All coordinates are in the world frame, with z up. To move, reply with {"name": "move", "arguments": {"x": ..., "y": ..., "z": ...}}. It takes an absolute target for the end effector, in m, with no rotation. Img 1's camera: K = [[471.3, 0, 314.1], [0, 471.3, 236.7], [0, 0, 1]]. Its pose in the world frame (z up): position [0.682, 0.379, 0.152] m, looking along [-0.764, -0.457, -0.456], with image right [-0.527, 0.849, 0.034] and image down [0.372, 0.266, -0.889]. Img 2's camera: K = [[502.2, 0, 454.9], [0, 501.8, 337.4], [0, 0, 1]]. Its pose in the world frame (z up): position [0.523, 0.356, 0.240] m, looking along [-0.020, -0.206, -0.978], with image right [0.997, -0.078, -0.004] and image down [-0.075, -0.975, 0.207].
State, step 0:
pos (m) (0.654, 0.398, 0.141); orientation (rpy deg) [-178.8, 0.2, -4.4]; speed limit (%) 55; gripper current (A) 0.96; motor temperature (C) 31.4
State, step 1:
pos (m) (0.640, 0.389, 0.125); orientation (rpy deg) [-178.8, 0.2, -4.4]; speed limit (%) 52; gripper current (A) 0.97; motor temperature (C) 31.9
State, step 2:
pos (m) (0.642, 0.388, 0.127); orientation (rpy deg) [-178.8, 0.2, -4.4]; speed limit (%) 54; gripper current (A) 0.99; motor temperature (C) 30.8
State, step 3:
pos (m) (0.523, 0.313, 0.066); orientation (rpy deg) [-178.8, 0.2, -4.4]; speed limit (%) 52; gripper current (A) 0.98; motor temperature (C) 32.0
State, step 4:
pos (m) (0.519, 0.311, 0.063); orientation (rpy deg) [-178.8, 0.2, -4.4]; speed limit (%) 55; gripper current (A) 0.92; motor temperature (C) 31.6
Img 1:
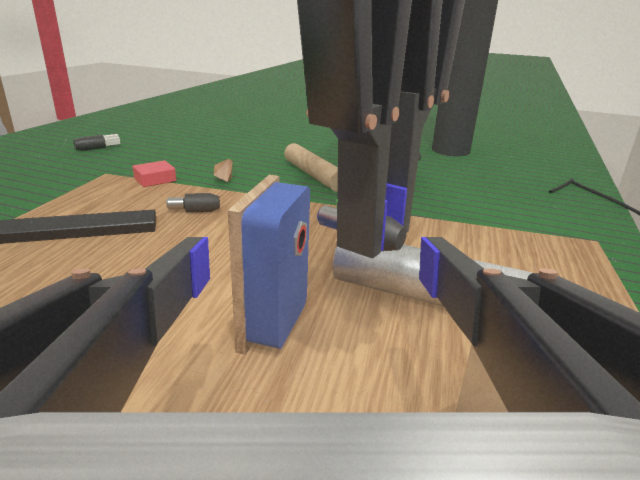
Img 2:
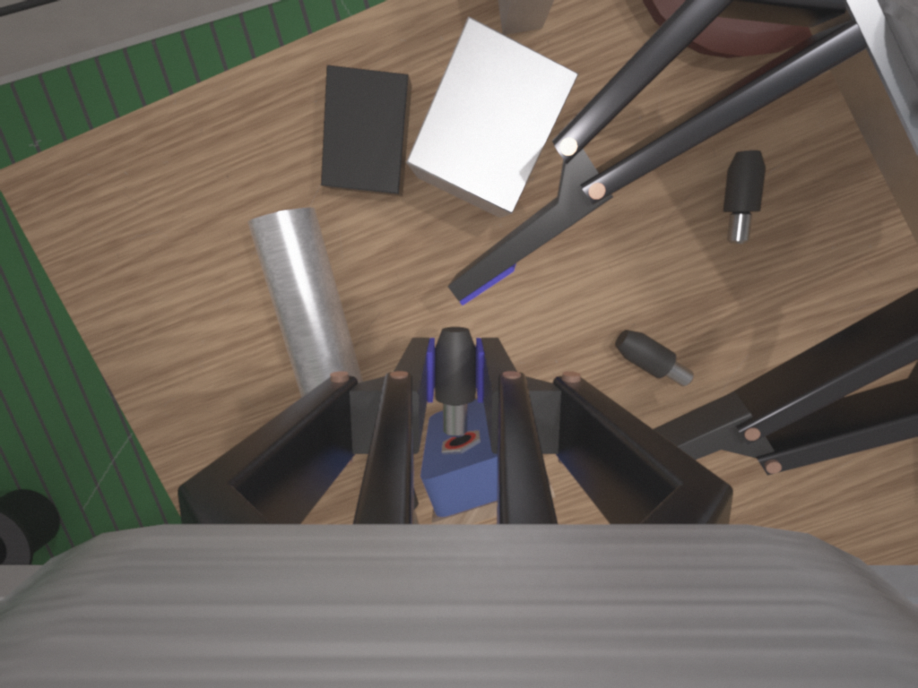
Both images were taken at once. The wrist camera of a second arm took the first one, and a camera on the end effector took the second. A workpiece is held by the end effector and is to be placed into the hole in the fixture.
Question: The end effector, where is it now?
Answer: (0.519, 0.311, 0.063)
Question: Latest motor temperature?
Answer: 31.6 C
